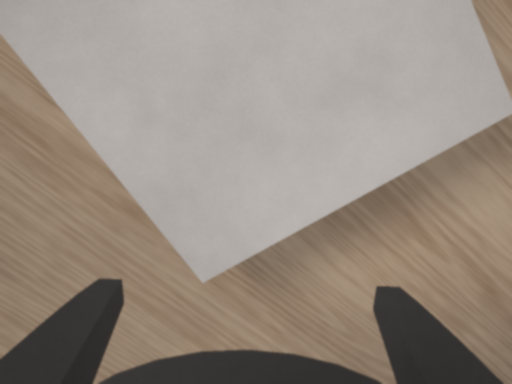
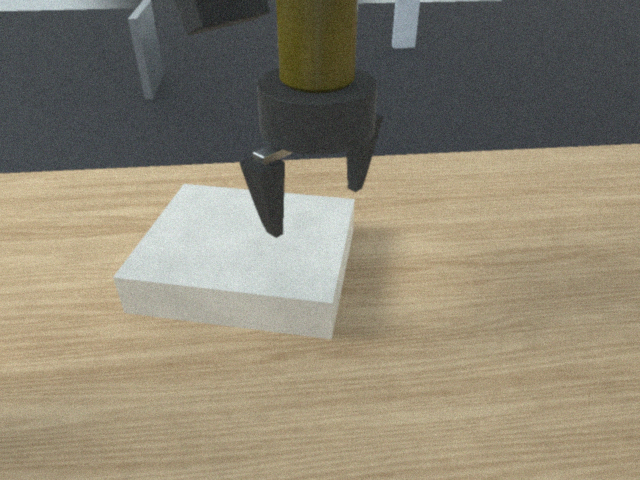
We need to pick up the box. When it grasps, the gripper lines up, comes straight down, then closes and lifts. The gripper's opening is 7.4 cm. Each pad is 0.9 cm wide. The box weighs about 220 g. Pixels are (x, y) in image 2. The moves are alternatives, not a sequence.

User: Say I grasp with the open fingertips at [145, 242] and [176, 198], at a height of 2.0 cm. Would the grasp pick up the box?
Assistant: No.

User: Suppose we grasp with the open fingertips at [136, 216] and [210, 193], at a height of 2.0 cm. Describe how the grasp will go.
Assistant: It slips out as the fingers close.

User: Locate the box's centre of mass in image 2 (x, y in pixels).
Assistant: [248, 251]
